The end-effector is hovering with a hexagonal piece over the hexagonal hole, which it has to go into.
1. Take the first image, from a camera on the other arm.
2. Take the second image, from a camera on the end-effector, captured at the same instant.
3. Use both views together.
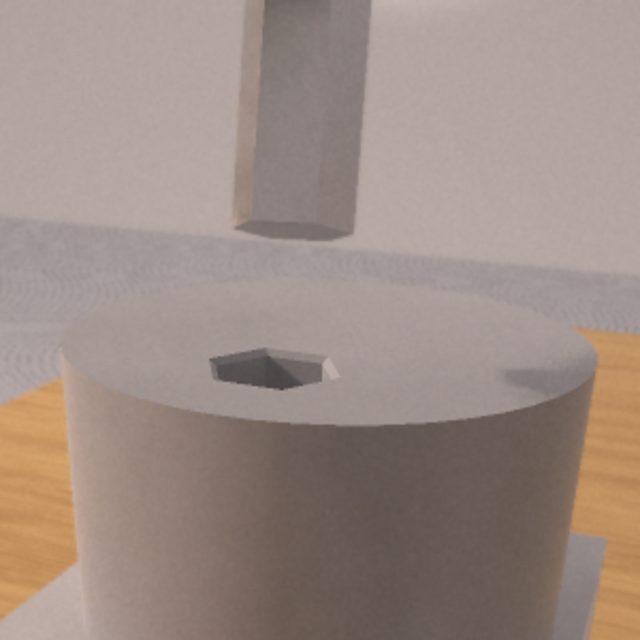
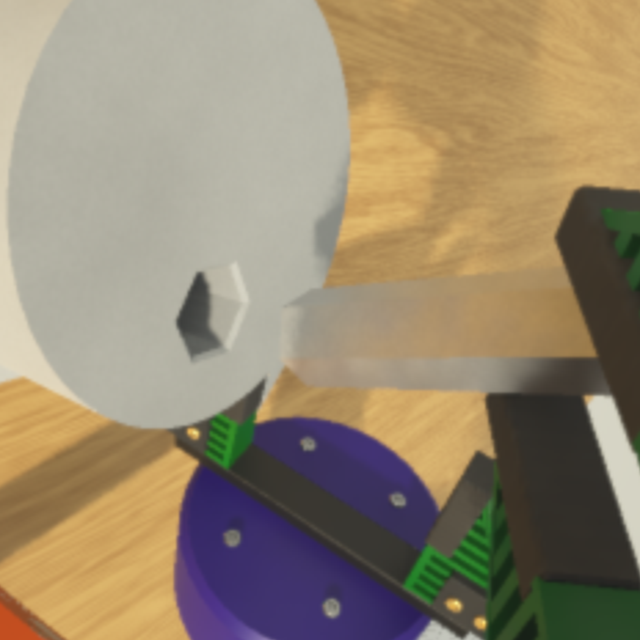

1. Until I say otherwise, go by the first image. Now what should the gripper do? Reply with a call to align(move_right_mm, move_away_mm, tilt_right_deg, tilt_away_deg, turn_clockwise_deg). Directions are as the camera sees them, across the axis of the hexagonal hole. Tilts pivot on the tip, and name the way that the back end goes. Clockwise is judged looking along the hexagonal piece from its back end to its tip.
align(-2.2, 1.0, -3, -18, 12)
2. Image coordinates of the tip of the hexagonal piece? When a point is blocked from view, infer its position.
(292, 231)
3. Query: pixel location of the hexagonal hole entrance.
(273, 367)
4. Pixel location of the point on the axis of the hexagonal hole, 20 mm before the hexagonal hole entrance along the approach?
(275, 217)
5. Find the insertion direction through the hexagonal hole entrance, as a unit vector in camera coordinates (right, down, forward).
[-0.02, 0.90, 0.43]
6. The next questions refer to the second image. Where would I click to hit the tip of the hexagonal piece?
(309, 337)
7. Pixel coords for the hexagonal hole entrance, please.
(214, 312)
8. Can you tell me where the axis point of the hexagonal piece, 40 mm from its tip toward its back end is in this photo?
(559, 329)
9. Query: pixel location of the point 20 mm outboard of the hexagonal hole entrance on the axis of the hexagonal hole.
(308, 342)
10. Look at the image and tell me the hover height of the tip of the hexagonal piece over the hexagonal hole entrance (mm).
18 mm
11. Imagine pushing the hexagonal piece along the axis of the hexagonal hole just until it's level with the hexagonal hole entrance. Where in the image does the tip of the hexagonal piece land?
(223, 310)
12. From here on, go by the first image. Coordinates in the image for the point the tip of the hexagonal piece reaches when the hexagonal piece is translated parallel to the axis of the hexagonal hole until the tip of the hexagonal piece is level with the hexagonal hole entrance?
(289, 369)
